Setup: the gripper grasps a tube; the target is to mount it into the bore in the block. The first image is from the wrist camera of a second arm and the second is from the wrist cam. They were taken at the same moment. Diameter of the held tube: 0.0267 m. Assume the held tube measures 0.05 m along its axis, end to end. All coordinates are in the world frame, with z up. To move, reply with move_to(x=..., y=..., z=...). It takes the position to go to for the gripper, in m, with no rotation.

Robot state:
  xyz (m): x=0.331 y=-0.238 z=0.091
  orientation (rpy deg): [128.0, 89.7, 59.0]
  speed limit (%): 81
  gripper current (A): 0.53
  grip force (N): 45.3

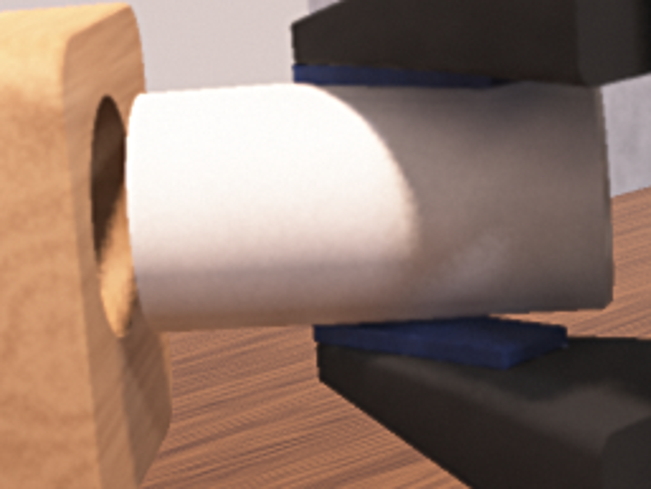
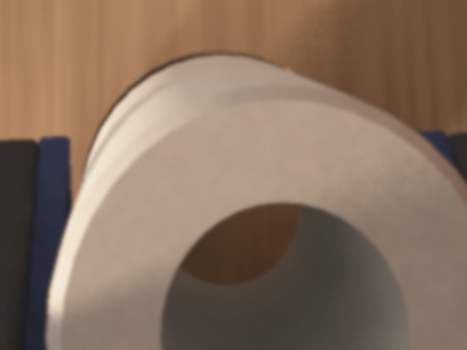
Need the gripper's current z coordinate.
0.091
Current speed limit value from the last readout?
81%
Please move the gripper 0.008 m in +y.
move_to(x=0.331, y=-0.230, z=0.091)
